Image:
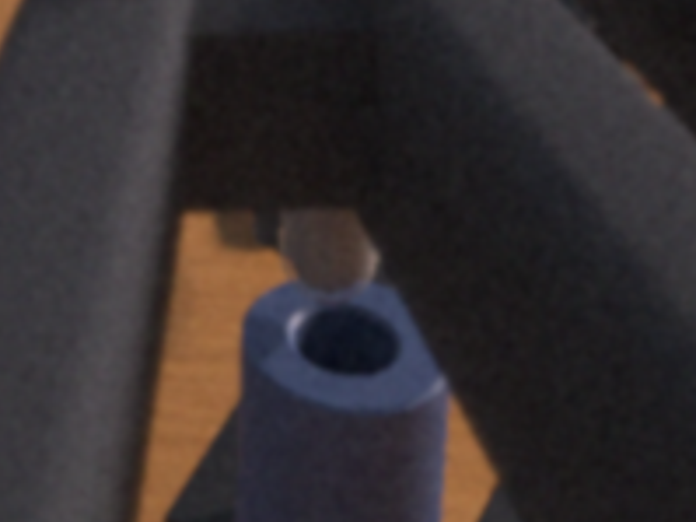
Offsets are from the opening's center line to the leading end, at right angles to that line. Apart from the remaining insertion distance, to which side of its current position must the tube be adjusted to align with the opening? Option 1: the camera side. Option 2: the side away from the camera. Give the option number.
1
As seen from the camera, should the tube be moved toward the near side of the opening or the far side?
near
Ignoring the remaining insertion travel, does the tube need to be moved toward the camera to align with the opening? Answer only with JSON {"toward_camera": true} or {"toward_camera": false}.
{"toward_camera": true}
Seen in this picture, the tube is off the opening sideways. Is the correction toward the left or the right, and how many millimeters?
Toward the right, 1.8 mm
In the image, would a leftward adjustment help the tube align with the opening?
No
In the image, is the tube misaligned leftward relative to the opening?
Yes
